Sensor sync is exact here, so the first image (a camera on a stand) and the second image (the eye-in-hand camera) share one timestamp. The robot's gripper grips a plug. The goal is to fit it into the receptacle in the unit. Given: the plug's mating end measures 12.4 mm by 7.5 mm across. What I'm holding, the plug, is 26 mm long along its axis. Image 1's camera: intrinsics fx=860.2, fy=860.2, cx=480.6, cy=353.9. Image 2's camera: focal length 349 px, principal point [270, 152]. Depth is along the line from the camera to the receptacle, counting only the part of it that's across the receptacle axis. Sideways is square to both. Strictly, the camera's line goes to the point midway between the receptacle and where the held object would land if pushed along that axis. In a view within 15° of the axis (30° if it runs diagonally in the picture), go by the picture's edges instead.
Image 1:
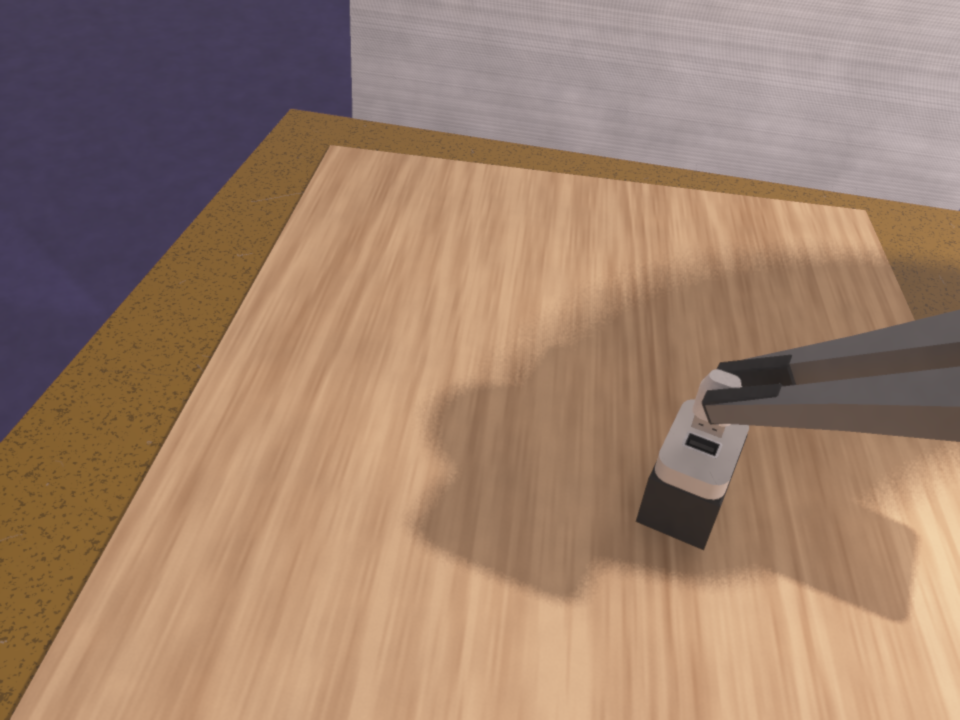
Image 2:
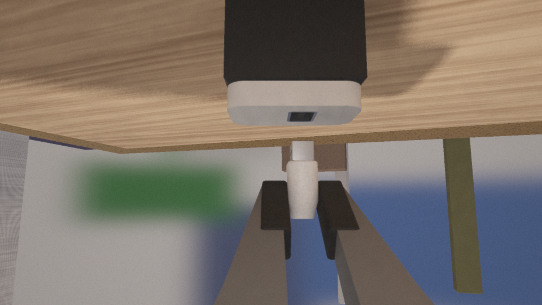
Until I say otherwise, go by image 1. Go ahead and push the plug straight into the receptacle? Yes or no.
Yes. It's lined up and straight, so slide it straight in.
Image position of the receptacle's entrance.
[702, 444]
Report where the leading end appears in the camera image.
[708, 427]
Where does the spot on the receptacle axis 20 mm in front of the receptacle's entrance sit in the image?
[714, 408]
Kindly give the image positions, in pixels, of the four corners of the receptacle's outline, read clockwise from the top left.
[689, 432], [720, 444], [715, 456], [684, 444]
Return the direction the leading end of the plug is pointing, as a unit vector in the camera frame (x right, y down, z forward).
[-0.07, 0.76, 0.64]
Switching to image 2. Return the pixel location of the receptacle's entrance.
[301, 116]
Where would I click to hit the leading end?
[301, 143]
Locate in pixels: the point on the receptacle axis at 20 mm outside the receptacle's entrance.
[302, 172]
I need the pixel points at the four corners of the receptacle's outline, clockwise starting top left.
[291, 112], [314, 112], [310, 121], [289, 121]
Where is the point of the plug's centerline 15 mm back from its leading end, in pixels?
[301, 185]
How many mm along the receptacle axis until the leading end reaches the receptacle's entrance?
10 mm
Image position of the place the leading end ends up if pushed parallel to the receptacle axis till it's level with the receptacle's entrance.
[300, 116]
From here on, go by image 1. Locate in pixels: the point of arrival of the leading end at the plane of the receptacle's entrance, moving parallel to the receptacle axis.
[702, 444]
